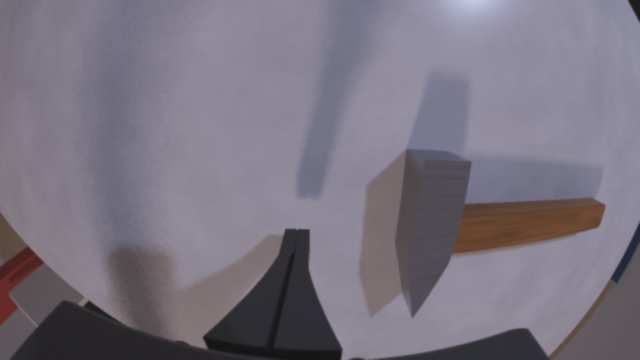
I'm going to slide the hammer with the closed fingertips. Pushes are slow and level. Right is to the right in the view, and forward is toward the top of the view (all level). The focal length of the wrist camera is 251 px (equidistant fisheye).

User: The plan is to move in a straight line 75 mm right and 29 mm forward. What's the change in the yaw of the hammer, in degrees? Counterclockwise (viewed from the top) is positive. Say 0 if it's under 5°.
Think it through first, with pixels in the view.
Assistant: The push goes from (297, 237) to (456, 178).
In the view, it goes mostly right.
The center of mass is at (444, 226).
The push's line passes above the center of mass.
Pushing right, above the center of mass, turns it clockwise.
Answer: -30
